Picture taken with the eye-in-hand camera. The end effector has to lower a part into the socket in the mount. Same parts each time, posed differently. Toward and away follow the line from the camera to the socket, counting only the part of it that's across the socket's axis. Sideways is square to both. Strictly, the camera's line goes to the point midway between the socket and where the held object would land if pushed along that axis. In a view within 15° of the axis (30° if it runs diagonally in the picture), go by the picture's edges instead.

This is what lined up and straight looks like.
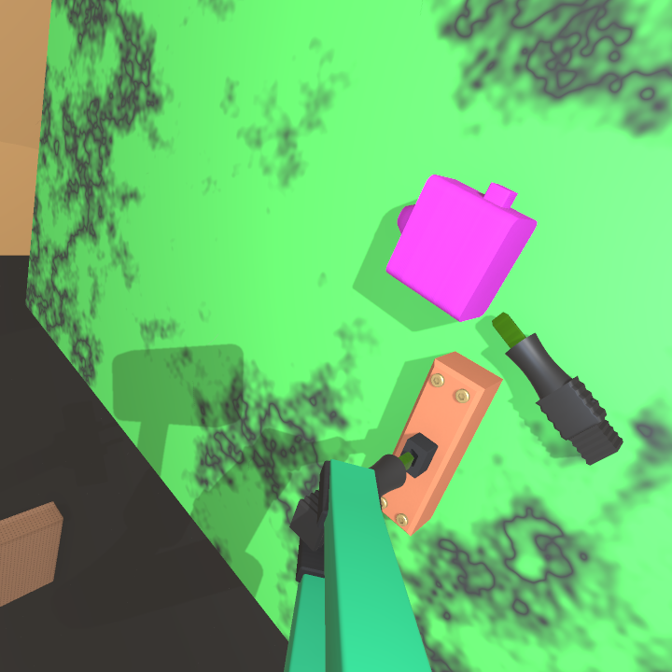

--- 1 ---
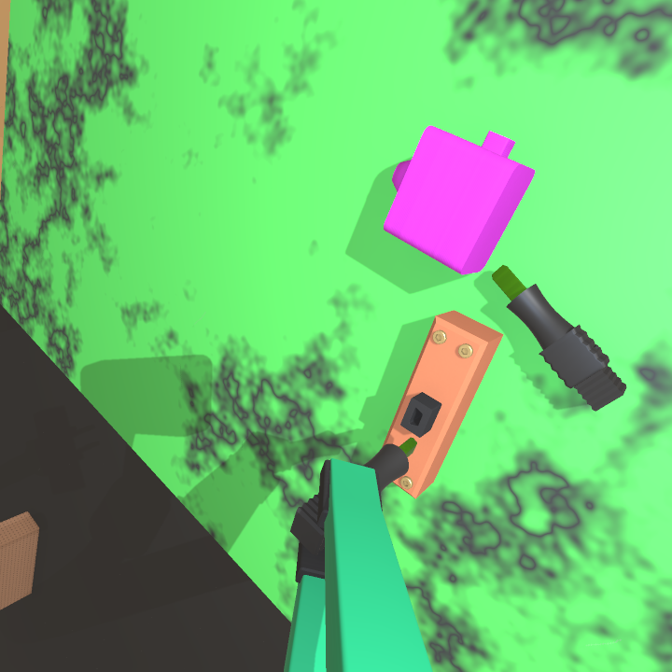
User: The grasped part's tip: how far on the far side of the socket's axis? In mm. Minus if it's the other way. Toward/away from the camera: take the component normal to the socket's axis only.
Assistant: 5.1

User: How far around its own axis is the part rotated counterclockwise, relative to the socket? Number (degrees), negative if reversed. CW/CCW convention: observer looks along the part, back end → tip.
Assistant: -4
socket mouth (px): [416, 417]
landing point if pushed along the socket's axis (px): [417, 441]
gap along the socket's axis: 3.5 mm

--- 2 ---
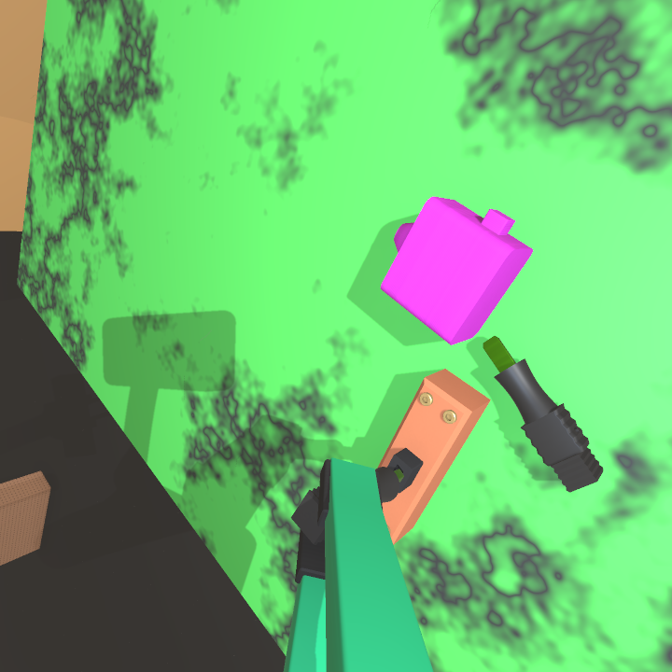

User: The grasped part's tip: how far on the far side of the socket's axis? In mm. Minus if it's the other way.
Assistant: -0.5

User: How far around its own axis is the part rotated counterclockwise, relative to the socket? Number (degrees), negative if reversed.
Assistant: -3
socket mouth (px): [396, 474]
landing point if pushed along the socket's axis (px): [400, 476]
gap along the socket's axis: 0.7 mm

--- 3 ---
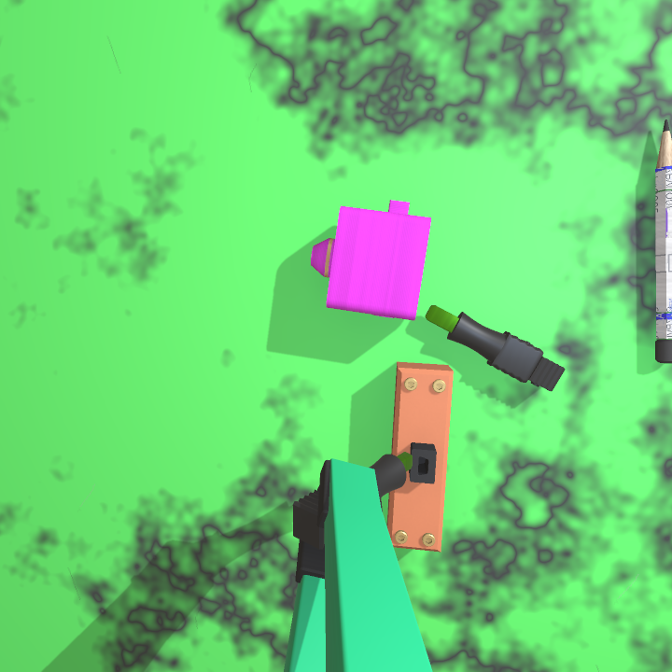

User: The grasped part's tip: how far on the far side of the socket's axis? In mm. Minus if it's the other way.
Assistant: -3.6

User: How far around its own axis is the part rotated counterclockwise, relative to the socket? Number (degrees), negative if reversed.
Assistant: 0
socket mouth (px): [423, 466]
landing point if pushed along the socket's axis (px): [409, 458]
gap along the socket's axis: 1.7 mm

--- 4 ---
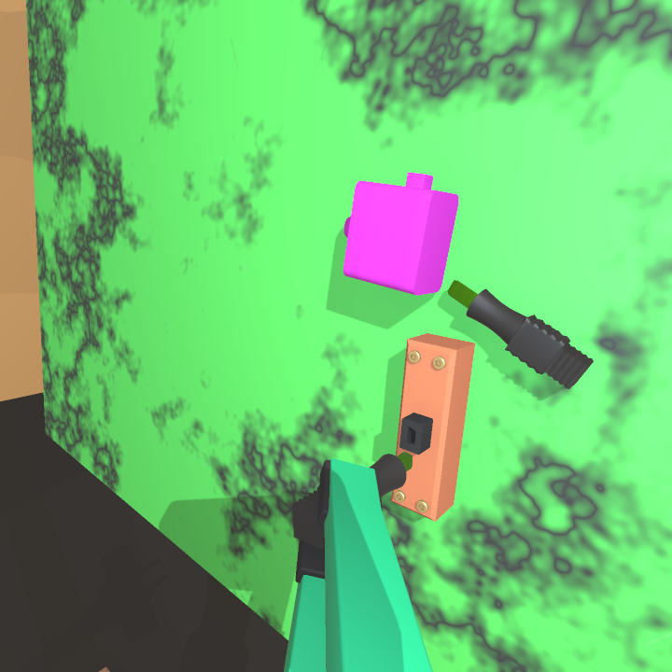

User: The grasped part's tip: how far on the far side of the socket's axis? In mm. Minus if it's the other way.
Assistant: 0.0

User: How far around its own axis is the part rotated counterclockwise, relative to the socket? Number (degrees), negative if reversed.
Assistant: 7
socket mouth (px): [410, 436]
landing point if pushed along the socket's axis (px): [421, 452]
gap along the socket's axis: 8.4 mm
